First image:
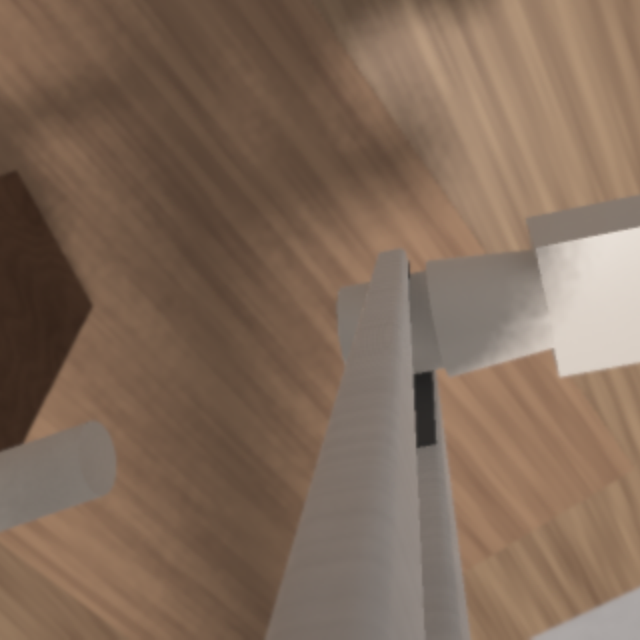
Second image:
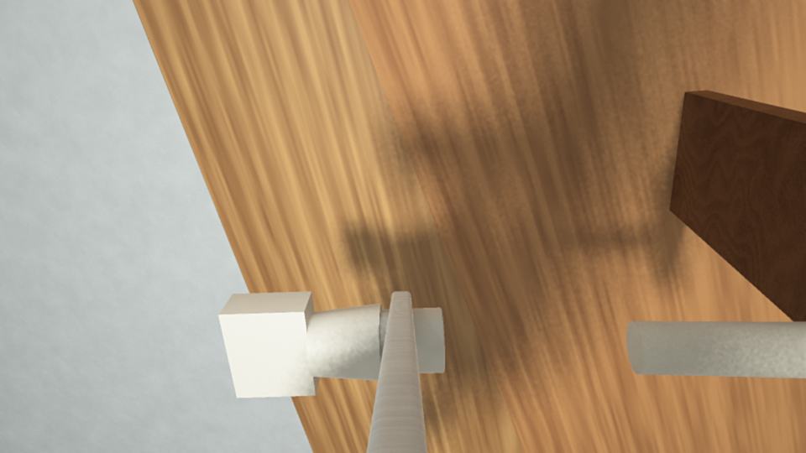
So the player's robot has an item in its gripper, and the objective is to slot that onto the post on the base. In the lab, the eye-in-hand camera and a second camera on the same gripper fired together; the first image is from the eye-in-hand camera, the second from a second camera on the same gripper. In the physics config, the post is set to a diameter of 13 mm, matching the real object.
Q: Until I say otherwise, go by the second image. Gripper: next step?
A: Tilt the item's rear end 2 degrees toward the top of the picture and 9 degrees to the far side, pivoting on its leading end. Move the item 1.3 mm toward the bottom of the picture and 6.8 mm to the near side. Then guide it straight on.
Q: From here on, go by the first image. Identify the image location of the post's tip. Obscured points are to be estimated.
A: (98, 457)
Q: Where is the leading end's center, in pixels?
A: (349, 335)
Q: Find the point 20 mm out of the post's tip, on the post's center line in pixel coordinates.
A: (204, 420)
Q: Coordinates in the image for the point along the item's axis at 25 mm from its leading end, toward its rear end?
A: (478, 309)
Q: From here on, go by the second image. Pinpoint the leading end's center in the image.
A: (442, 339)
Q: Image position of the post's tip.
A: (634, 347)
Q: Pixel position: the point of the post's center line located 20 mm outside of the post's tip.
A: (551, 346)
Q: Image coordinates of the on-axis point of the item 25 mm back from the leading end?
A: (355, 342)
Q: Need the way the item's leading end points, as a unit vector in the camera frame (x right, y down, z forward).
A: [1.00, -0.03, -0.01]
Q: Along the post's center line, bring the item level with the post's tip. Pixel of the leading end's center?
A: (625, 341)
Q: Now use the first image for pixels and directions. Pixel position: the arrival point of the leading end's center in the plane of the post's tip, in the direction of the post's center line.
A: (100, 420)
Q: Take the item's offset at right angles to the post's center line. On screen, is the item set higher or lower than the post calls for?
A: higher
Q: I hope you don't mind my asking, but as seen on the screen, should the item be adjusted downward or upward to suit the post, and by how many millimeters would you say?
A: Downward, 6.0 mm
